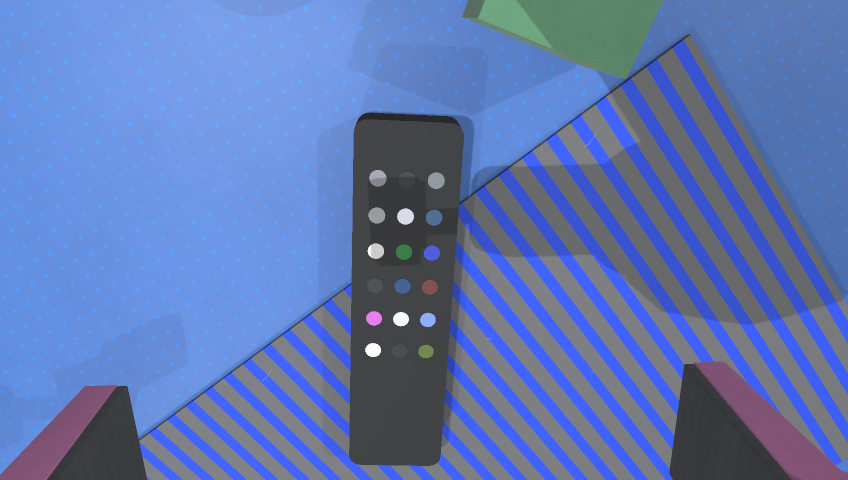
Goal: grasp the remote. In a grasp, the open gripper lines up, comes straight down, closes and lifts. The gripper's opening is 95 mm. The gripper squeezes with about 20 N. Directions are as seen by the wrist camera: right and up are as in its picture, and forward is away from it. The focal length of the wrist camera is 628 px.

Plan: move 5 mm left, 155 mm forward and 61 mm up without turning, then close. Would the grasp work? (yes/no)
yes
